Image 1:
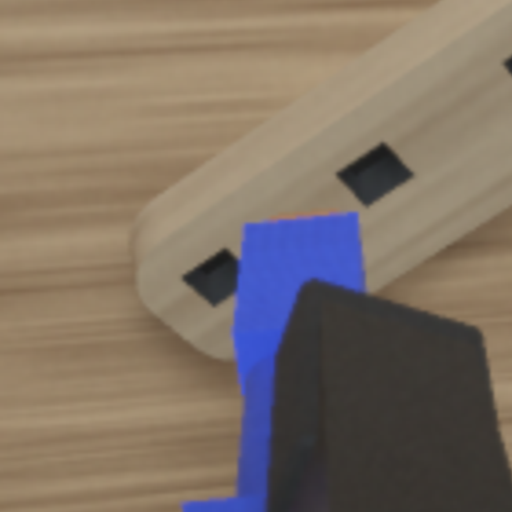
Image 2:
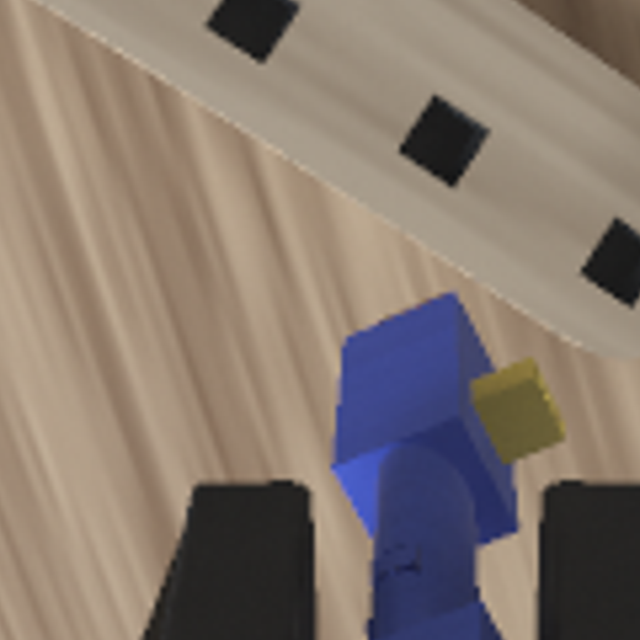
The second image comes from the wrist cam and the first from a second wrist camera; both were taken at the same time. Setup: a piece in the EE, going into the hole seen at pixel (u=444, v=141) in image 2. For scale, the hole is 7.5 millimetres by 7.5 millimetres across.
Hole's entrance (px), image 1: [375, 175]
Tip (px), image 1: [308, 242]
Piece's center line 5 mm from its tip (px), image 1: [307, 262]
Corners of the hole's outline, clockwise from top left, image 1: [334, 174], [384, 140], [415, 175], [366, 207]
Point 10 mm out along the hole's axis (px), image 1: [393, 228]
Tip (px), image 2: [426, 337]
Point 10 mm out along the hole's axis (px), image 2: [467, 145]
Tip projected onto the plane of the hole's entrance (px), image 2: [374, 305]
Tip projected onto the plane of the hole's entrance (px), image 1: [266, 98]
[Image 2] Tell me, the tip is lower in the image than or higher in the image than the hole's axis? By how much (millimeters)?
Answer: 17 mm lower
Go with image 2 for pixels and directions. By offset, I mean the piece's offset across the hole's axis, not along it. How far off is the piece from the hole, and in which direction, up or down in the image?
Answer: 17 mm down
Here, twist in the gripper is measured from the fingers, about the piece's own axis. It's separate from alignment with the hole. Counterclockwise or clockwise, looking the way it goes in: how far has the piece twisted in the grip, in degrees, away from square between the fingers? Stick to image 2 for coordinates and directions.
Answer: counterclockwise, 25 degrees
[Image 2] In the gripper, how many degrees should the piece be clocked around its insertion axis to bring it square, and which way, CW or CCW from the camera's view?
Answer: 25° CW
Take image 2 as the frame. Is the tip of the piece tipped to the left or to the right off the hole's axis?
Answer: Right
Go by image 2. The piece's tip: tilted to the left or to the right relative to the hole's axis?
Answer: Right
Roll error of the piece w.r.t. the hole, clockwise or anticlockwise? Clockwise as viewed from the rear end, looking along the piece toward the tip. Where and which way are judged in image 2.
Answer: Clockwise
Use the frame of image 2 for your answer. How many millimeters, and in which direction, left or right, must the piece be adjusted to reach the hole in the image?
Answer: 8 mm, right
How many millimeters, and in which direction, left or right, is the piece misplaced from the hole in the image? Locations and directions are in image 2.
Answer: 8 mm, left
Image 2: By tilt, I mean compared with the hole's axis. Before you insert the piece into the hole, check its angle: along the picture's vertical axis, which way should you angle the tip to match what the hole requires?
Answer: Down
